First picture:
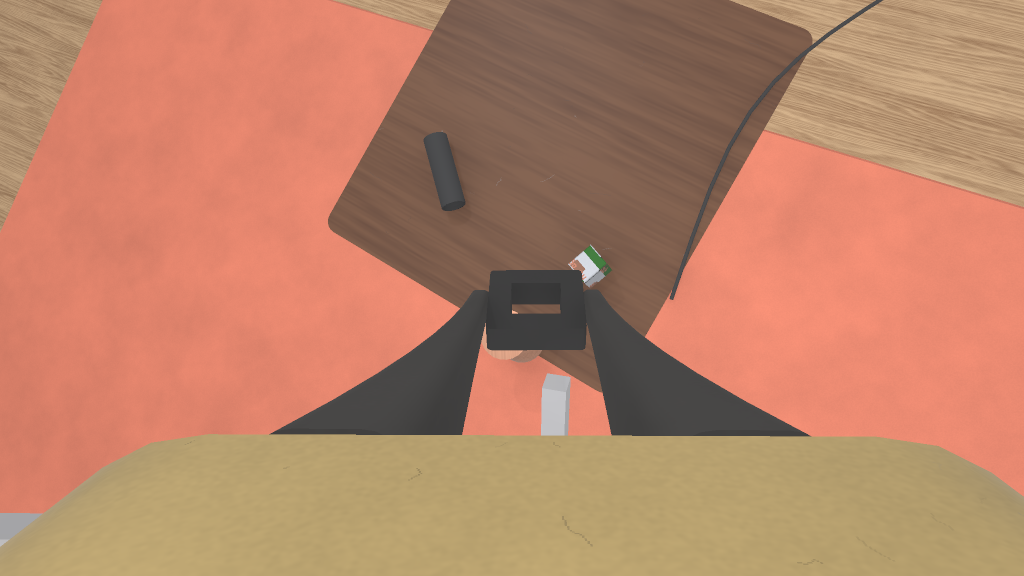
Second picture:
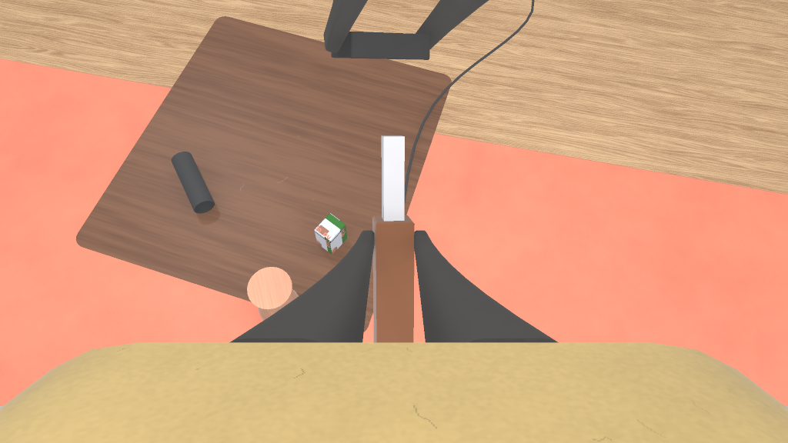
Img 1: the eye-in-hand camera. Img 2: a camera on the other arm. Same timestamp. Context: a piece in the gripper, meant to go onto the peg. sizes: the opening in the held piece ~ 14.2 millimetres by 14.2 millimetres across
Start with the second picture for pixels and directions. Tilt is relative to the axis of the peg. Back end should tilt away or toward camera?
away
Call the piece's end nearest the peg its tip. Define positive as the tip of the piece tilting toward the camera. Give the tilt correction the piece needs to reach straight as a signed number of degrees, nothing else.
5
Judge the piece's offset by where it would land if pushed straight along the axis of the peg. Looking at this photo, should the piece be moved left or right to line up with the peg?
It should be moved right.
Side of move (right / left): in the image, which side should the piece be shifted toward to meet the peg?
Right
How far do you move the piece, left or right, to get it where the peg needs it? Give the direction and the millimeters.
4.9 mm right
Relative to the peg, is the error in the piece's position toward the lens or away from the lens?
Toward the lens
